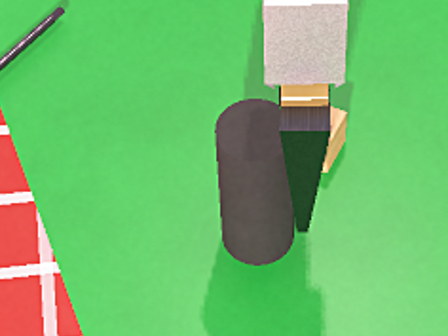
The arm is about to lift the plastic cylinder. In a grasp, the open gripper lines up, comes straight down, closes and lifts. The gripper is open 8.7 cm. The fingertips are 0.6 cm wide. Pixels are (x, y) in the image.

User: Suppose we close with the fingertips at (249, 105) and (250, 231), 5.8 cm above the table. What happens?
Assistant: It's held firmly, and lifts cleanly.
